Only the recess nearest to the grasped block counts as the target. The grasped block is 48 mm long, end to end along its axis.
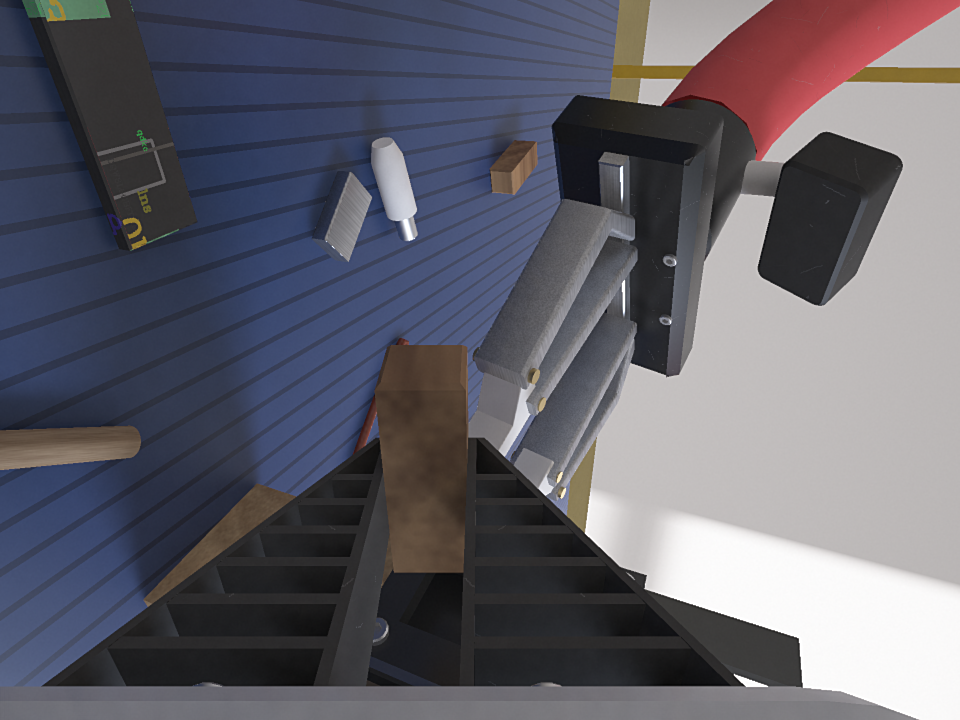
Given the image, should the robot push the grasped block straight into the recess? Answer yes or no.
No. Swing the grasped block's back end 3.5° left and 4.1° toward the camera, pivoting on its tip. Twist it 23.3° clockwise, as seen from its back end. Shift the grasped block 3.4 mm right and 5.5 mm away from the camera. Then guide it straight in.
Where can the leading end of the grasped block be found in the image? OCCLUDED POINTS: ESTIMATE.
(433, 546)
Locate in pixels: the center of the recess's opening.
(455, 599)
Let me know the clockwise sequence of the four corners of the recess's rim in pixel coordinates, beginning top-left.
(436, 554), (508, 578), (476, 651), (398, 621)
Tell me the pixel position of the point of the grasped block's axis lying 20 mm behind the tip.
(430, 478)
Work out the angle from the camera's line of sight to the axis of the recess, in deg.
33.7°
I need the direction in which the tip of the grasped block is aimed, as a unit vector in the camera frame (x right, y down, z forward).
[0.00, 0.87, 0.50]
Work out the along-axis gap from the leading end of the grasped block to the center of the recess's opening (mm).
29.2 mm
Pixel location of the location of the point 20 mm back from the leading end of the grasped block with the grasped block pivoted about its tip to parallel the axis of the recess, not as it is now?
(424, 483)
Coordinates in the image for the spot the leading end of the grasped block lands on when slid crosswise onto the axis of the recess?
(446, 524)
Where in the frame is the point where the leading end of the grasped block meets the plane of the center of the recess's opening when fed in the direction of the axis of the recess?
(444, 621)
